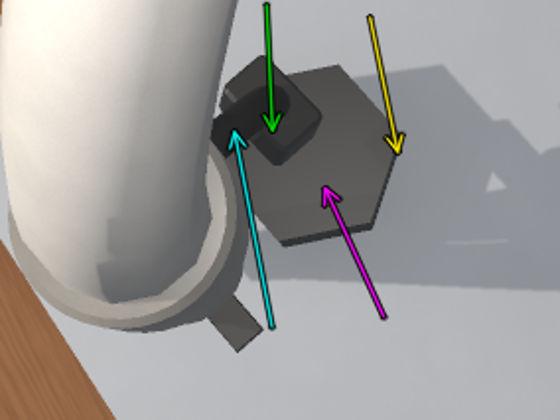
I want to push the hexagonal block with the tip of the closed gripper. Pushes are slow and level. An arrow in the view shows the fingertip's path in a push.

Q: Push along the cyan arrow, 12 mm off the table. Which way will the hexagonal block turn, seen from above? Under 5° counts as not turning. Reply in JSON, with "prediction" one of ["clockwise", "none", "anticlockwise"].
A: {"prediction": "clockwise"}

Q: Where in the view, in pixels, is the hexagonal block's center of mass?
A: (310, 157)

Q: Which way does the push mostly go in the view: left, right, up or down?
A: up

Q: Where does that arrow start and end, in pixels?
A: From (272, 327) to (234, 132)
